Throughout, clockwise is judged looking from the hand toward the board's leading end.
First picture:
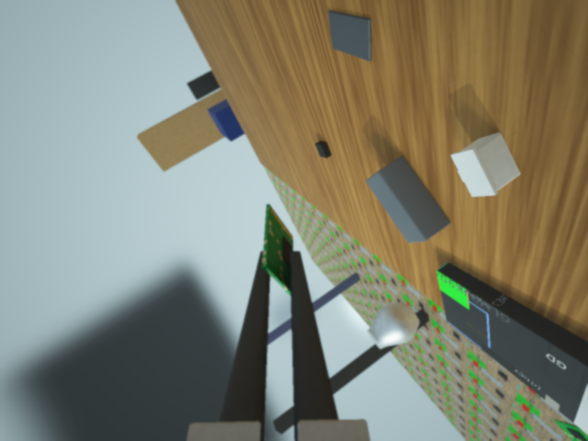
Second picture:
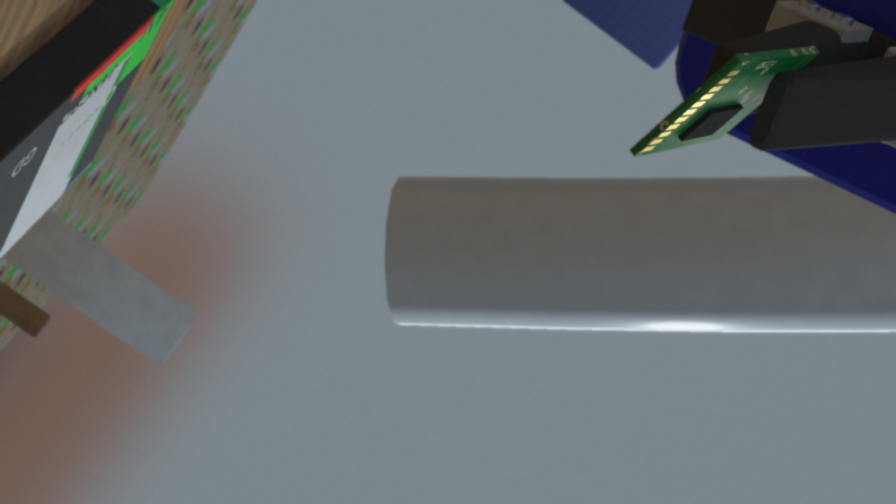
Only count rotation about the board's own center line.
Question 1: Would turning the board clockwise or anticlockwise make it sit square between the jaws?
Clockwise
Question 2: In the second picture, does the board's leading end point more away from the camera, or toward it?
Toward
